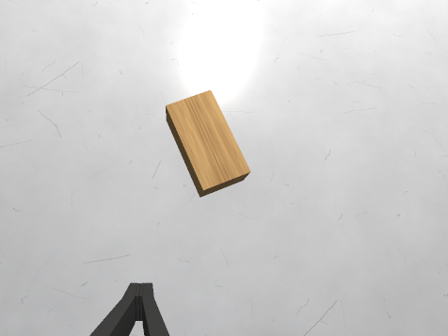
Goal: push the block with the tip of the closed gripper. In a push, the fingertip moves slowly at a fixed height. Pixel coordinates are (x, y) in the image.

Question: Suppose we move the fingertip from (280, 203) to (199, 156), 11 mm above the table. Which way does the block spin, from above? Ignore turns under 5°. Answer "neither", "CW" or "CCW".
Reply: CW
